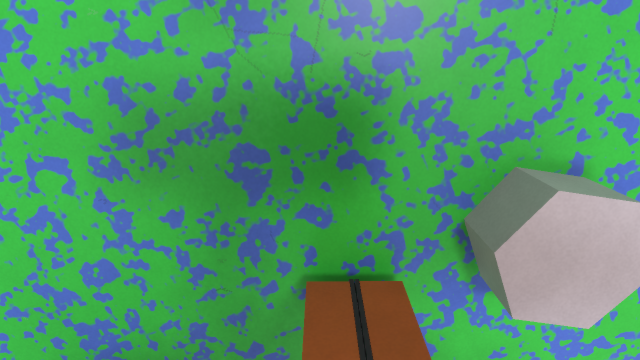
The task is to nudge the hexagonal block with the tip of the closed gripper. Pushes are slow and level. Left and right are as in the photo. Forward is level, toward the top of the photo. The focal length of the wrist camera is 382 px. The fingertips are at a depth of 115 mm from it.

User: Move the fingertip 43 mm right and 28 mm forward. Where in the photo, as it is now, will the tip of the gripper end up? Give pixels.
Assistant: (510, 211)

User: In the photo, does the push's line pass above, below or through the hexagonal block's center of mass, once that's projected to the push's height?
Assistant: Above it

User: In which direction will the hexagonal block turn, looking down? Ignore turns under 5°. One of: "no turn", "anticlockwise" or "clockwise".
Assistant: clockwise
